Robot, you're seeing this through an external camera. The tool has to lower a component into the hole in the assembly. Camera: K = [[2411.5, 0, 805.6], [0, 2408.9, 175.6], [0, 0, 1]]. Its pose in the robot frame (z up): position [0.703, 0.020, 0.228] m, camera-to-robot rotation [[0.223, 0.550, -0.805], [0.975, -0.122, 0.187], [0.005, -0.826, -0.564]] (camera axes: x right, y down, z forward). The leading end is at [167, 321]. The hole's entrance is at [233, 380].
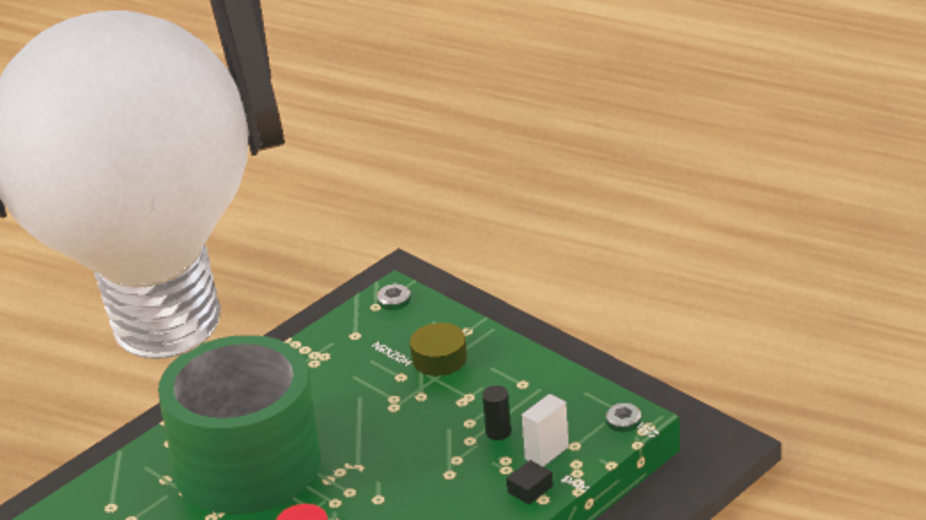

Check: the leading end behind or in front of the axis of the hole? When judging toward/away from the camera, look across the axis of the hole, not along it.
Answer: In front
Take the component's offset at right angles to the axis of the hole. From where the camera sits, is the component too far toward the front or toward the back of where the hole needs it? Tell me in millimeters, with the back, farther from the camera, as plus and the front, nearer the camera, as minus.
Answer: -5.3 mm
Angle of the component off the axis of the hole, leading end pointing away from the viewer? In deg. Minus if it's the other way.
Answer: 9
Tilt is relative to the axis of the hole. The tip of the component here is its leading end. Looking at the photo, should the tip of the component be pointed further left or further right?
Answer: It should be pointed further left.
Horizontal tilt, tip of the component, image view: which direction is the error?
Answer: Right
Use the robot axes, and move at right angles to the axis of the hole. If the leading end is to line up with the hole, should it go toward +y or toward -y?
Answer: +y
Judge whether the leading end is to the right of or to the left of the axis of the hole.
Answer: Left
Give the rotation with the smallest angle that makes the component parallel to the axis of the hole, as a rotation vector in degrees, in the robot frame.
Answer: [-2, -9, 0]
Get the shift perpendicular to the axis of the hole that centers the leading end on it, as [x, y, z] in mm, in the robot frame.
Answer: [-5.8, 6.5, 0.0]
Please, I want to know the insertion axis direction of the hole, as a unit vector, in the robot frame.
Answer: [0.00, 0.00, -1.00]
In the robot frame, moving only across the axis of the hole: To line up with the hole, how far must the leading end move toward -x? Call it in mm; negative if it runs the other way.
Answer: 5.8
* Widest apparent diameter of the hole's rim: 120 px
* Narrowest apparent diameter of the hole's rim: 71 px
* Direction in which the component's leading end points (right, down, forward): [0.00, 0.73, 0.69]
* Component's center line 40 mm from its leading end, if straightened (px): [118, 53]
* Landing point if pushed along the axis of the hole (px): [184, 414]
